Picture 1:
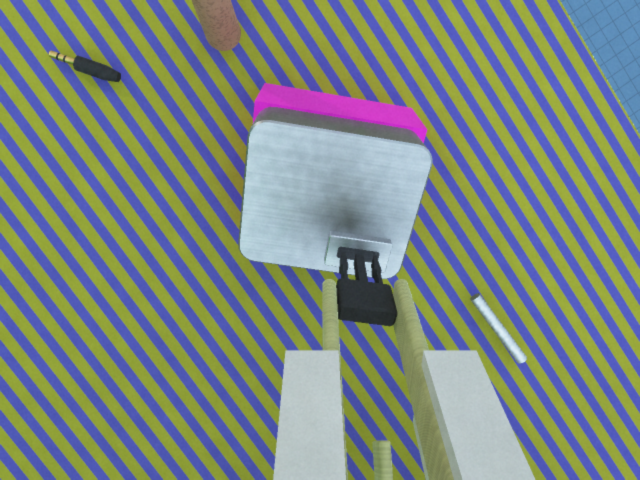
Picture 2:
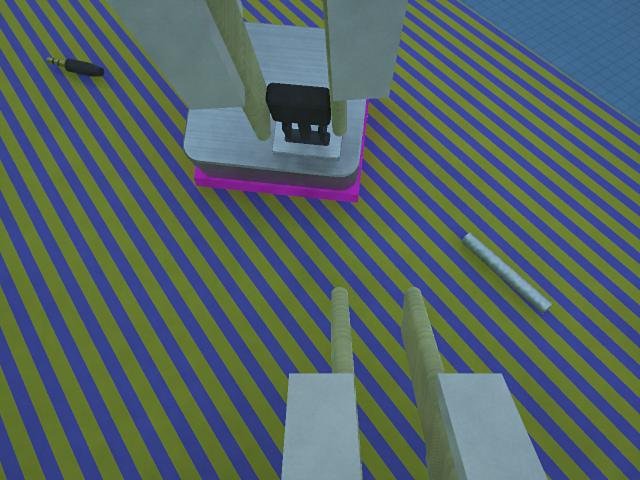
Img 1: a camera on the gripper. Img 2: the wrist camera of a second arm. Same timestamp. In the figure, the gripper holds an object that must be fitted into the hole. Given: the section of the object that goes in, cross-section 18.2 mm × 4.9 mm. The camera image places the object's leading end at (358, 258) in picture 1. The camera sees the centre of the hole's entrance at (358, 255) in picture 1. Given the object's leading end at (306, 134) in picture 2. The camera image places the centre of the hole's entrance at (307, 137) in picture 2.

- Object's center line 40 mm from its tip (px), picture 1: (367, 314)
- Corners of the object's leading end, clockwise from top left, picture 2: (288, 127), (326, 131), (325, 142), (286, 138)
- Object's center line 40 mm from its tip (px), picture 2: (297, 96)
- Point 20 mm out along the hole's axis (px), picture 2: (303, 120)
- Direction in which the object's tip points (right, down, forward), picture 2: [0.05, 0.13, 0.99]
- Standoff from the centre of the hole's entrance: 3 mm
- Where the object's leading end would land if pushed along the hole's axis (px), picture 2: (307, 137)
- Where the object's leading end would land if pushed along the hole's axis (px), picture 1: (357, 255)
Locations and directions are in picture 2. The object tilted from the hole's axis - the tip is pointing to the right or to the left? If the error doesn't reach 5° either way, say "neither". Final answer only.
neither
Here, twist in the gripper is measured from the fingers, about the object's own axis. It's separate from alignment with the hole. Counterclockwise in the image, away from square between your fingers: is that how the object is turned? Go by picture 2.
No
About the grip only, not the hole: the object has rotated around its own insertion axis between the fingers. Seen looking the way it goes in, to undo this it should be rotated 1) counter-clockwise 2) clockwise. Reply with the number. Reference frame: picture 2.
1
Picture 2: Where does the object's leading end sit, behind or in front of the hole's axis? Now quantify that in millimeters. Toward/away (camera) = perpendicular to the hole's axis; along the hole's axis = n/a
0 mm
